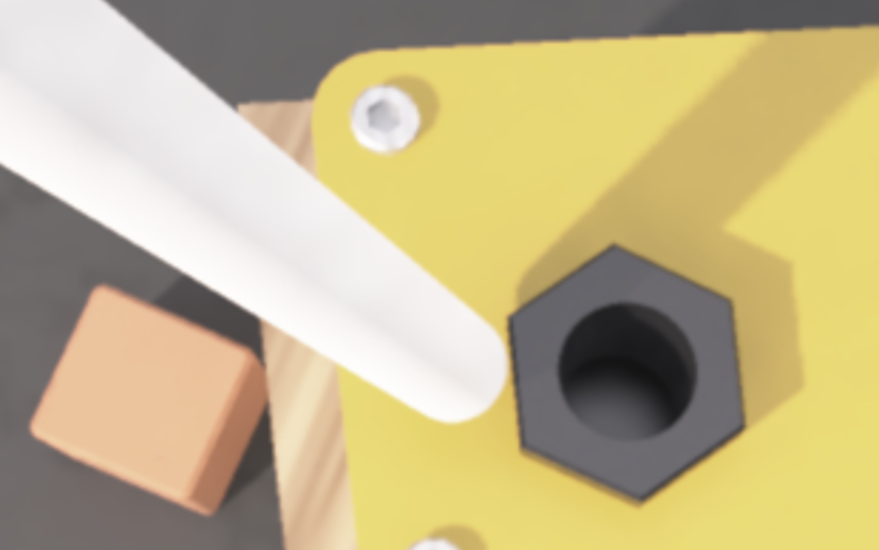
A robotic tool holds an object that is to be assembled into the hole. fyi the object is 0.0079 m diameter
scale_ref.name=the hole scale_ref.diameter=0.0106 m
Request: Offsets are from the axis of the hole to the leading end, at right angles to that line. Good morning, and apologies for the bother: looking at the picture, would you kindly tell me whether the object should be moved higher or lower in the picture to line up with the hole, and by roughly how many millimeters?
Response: Higher, by 0.6 mm

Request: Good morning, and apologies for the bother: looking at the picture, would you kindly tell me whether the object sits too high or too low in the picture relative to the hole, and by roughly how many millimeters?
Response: Too low, by 0.6 mm

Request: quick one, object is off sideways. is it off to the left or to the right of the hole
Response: to the left

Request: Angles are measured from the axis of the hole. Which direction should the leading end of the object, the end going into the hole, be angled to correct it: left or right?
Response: left

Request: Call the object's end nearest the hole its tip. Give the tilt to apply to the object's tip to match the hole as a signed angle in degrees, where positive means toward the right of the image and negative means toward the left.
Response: -14.8°
